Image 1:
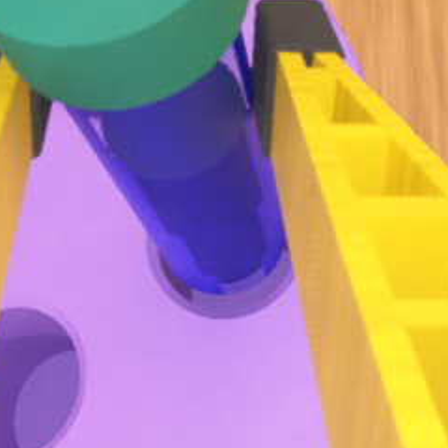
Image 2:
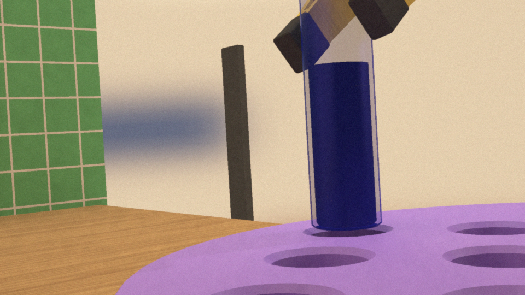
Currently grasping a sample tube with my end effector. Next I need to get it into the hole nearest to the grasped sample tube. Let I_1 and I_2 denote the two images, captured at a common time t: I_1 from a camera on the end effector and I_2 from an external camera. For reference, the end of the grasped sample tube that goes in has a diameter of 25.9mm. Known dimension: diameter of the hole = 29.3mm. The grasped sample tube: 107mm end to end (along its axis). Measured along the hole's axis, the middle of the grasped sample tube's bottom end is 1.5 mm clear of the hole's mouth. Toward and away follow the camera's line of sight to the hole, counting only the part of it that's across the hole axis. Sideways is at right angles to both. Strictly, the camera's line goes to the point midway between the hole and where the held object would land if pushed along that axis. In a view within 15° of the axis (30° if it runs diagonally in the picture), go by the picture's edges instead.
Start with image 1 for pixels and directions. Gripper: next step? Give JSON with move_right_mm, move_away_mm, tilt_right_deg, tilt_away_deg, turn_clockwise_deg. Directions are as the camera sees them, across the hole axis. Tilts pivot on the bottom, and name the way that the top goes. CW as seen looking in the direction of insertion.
{"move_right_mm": -0.2, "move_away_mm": -0.4, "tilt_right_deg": 0, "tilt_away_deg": 0, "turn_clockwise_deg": 0}
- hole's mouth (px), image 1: (224,236)
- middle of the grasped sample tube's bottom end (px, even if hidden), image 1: (223,232)
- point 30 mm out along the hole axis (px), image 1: (202,185)
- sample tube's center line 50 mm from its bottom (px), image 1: (182,135)
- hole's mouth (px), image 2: (347,229)
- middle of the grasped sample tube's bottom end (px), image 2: (346,226)
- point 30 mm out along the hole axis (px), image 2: (343,148)
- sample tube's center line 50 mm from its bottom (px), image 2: (339,90)
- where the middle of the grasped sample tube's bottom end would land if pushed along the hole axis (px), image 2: (346,230)
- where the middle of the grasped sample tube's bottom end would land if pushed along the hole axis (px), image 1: (224,234)
